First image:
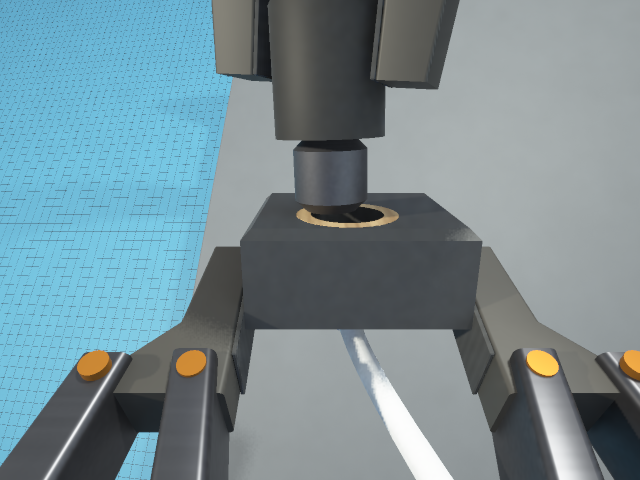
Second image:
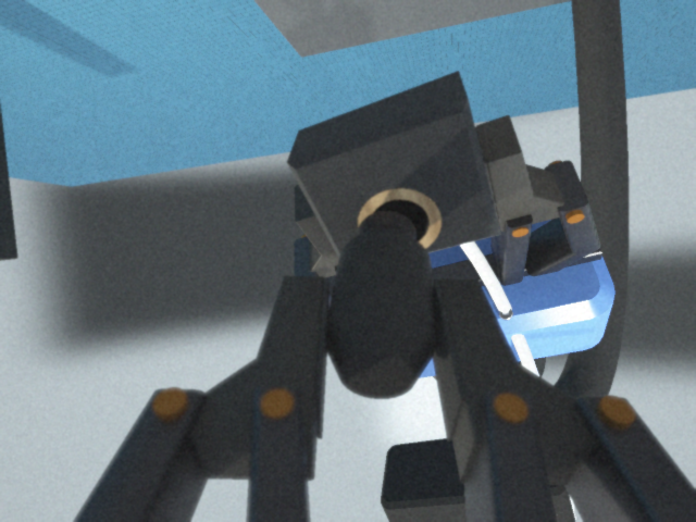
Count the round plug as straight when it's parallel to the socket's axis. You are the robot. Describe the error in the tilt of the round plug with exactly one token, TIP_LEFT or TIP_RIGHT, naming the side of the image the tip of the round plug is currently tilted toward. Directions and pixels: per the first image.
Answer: TIP_RIGHT
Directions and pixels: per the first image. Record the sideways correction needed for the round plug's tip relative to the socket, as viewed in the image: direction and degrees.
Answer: Left, 2°
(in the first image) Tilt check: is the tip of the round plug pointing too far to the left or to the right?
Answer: right
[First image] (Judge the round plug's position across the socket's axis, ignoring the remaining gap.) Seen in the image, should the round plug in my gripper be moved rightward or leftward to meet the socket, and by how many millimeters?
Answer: Rightward, 3.2 mm
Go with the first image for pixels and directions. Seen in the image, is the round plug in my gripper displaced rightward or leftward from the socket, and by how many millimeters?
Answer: Leftward, 3.2 mm
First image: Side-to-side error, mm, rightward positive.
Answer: -3.2 mm
